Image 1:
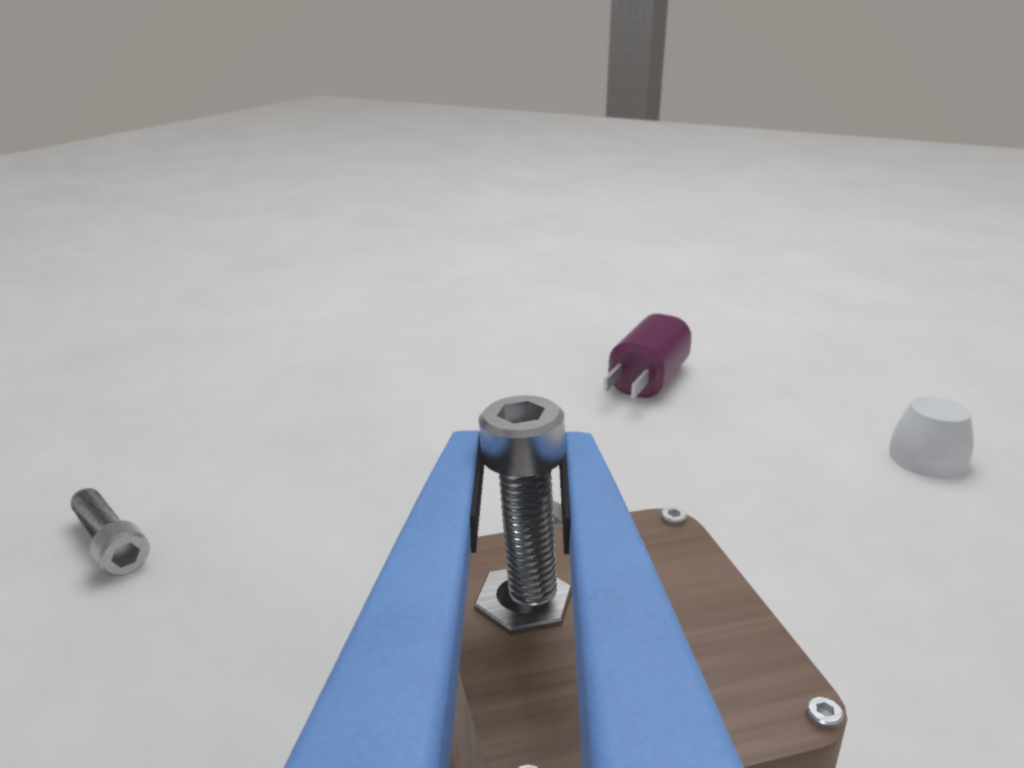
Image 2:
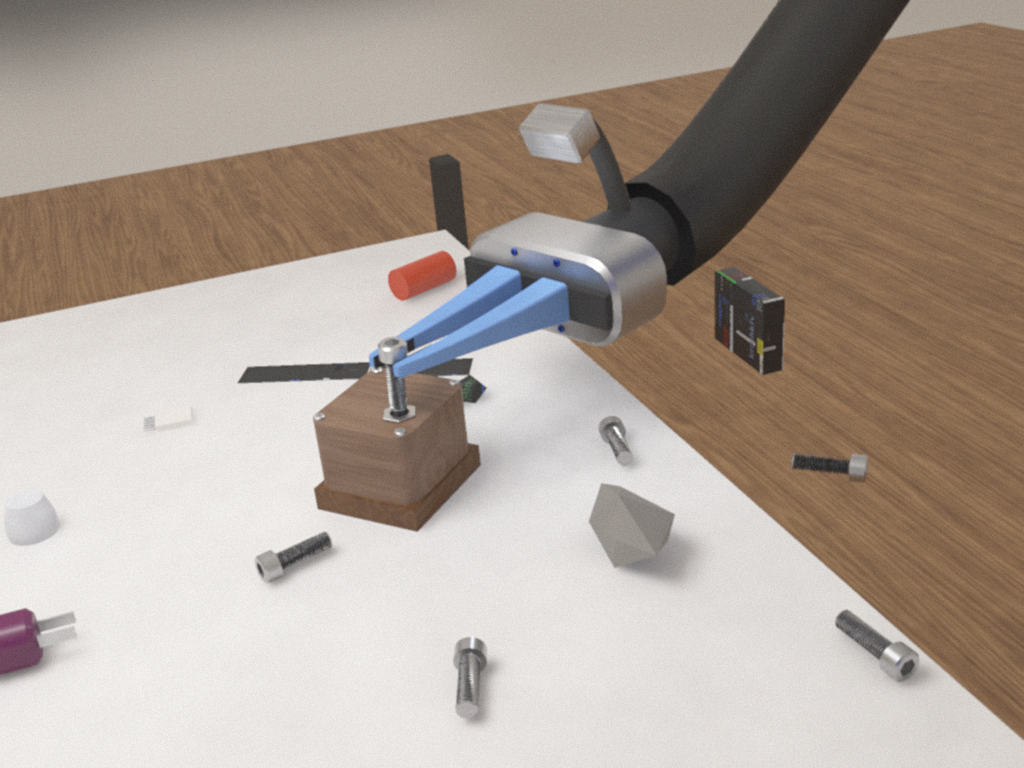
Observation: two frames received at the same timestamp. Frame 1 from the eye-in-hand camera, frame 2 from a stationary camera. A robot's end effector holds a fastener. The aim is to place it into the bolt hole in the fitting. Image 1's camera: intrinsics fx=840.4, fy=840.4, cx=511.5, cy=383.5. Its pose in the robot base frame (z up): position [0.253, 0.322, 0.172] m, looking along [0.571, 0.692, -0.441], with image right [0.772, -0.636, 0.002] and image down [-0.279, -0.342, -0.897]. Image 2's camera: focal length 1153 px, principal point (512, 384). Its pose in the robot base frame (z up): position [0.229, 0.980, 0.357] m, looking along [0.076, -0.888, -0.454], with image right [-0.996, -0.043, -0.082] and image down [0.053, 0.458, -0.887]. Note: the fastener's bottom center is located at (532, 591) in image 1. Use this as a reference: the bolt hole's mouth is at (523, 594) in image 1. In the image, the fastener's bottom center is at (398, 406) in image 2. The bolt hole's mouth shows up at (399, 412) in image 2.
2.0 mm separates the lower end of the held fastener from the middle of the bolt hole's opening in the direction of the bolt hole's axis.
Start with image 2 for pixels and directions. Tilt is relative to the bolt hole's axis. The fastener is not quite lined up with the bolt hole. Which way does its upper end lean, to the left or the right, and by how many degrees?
To the right, 2°
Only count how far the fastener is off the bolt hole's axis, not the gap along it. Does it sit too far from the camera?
Yes.
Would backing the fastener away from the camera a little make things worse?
Yes
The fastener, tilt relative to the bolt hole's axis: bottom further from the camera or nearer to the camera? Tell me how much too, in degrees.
3° further
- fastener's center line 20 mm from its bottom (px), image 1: (527, 507)
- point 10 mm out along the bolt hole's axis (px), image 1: (524, 554)
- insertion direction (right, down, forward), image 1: [0.00, 0.90, 0.44]
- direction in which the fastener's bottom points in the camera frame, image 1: [0.06, 0.90, 0.43]
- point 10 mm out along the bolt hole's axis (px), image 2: (397, 396)
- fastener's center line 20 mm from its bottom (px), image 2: (395, 375)
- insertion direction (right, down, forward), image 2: [0.08, 0.89, 0.45]
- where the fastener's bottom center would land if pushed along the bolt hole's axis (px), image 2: (399, 410)
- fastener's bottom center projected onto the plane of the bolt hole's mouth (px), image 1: (532, 599)
